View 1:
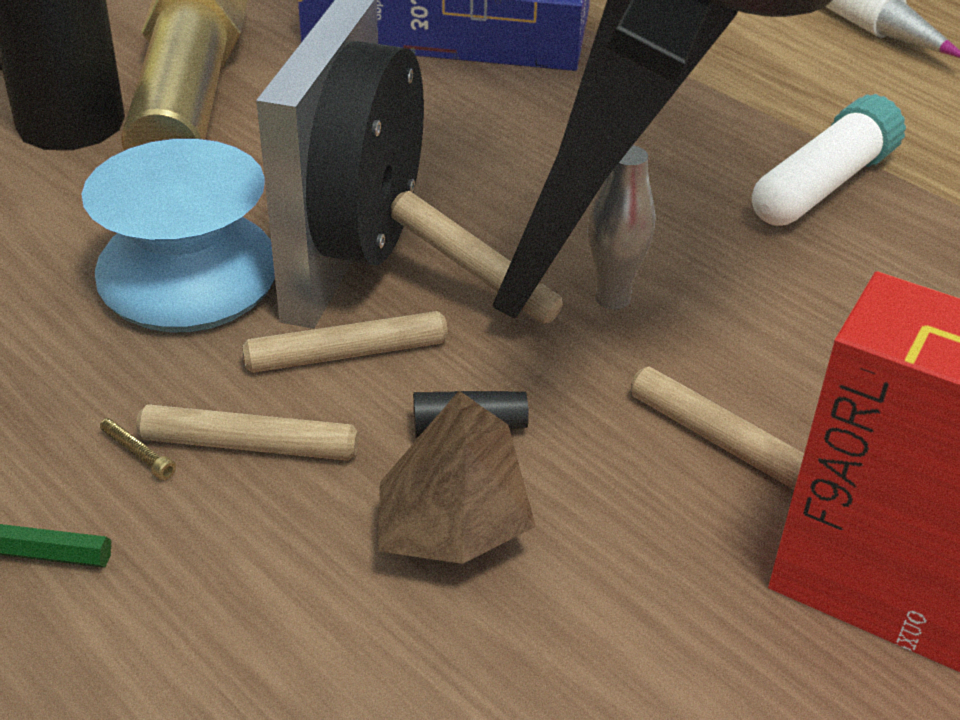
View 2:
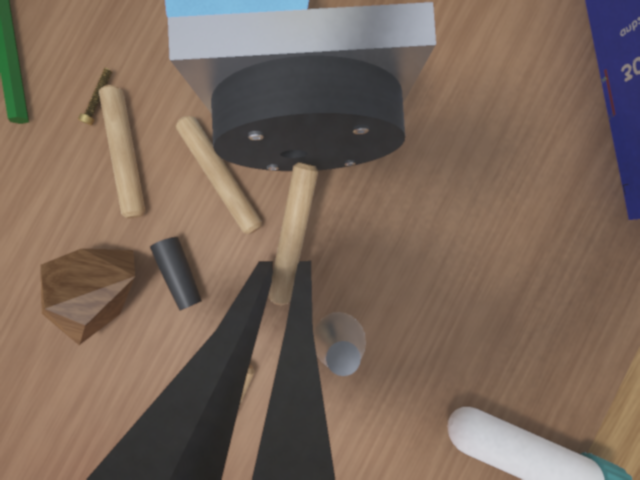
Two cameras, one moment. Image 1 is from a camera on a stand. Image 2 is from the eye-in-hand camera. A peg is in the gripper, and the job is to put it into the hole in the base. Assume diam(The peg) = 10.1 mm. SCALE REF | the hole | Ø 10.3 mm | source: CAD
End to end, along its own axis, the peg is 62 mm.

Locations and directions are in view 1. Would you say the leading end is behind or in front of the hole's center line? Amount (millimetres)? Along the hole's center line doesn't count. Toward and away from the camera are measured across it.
Behind, 9.4 mm
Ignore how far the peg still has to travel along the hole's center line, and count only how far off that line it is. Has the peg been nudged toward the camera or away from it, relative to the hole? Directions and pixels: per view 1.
Away from it
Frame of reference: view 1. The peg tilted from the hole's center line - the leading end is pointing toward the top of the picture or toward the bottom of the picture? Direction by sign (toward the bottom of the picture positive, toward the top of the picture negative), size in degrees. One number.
-24
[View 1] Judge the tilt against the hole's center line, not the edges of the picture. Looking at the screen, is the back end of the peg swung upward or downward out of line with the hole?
downward
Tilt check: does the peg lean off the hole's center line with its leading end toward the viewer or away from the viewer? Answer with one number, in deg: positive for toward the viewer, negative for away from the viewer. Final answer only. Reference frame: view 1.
-2
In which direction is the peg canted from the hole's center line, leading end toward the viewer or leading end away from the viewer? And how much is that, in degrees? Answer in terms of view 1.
Away, 2 deg
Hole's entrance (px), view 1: [386, 181]
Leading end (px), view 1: [396, 201]
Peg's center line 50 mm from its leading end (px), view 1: [525, 292]
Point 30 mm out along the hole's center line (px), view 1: [481, 197]
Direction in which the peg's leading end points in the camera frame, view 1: [-0.80, -0.58, 0.15]
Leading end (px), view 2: [306, 164]
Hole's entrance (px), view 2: [293, 154]
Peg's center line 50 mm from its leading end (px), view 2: [283, 278]
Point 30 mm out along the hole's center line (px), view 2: [298, 235]
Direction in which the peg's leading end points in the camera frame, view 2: [0.21, -0.94, -0.28]
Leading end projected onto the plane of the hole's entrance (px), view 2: [306, 160]
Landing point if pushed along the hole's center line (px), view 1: [392, 200]
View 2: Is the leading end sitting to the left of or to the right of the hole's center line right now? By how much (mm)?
Right, 4.8 mm
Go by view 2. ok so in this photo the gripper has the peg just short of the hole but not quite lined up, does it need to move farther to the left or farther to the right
farther to the left
